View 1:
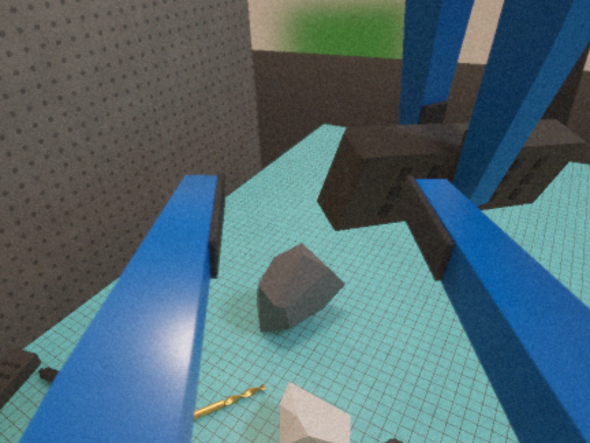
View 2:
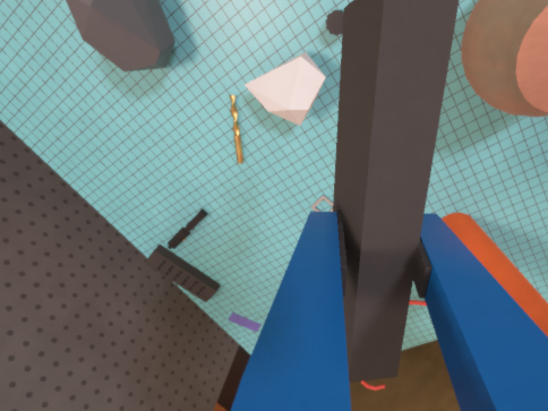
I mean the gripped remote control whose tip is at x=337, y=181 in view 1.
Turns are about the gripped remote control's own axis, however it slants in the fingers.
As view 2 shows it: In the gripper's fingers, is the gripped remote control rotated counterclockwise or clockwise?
counterclockwise
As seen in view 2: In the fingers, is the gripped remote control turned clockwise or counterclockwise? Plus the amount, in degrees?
counterclockwise, 10°
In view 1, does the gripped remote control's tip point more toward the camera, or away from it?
toward
